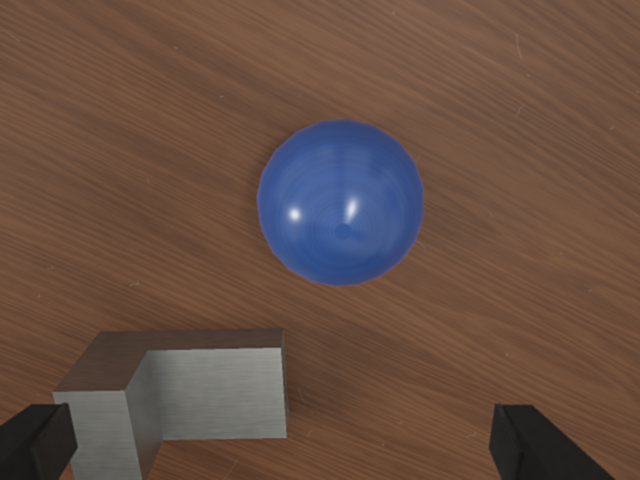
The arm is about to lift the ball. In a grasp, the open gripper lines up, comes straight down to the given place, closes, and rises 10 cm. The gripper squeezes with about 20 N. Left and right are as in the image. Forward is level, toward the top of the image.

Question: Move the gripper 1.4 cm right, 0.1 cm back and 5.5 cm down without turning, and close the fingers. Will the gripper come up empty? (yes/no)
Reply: yes

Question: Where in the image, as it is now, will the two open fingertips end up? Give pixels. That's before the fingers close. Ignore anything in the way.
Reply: (190, 314) and (482, 314)
